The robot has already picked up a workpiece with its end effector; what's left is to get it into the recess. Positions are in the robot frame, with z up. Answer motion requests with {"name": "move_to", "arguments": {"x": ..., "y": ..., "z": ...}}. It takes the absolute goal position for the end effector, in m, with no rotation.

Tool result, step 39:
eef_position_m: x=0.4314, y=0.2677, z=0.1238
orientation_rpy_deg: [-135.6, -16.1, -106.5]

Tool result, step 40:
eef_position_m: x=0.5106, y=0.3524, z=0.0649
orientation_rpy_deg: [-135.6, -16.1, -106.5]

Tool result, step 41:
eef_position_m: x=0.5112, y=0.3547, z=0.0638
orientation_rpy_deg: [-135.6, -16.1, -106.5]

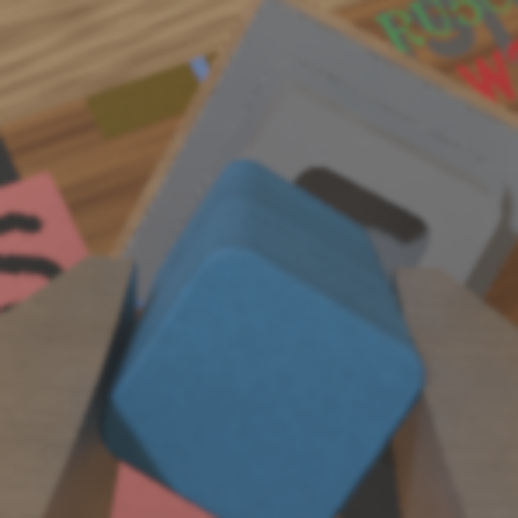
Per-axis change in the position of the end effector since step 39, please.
x=0.0798, y=0.0870, z=-0.0600
